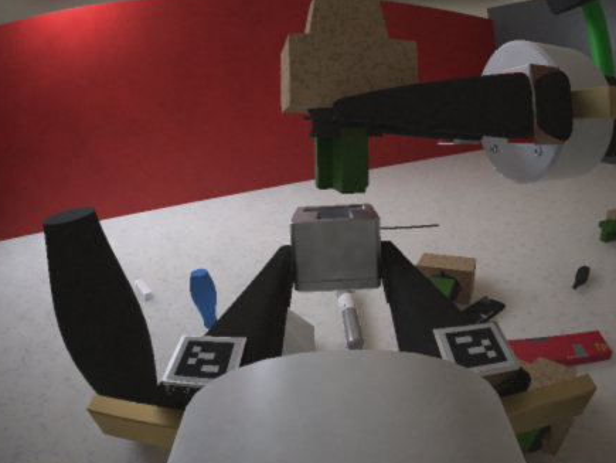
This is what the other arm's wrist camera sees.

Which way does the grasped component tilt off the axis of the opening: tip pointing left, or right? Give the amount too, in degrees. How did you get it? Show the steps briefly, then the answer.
Tip at [346, 190]
50 mm back along its center line: [345, 65]
If it were straight, that would be at [340, 65]
The difference has a component of 5.0 px right
At about 2.52 px/mm, that's 5.0 / 2.52 = 2.0 mm
Its tail end leans asin(2.0 / 50) = 2° that way, so its tip points left
Answer: Left, 2 deg
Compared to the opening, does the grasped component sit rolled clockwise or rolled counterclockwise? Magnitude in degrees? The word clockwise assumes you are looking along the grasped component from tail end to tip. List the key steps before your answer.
Across its tip, its midline runs from [321, 191] to [370, 189]
Matched to the opening, that would run from [320, 190] to [372, 189]
So it's rolled about 13° counterclockwise
Answer: Counterclockwise, 13 deg
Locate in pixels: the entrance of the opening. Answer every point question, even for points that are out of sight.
[334, 211]
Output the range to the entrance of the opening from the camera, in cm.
14.6 cm
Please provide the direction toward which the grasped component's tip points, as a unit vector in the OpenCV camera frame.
[0.01, 0.99, 0.14]
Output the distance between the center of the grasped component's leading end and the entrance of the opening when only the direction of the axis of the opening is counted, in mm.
8.3 mm
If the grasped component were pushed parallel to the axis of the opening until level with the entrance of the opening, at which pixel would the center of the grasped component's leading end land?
[347, 210]
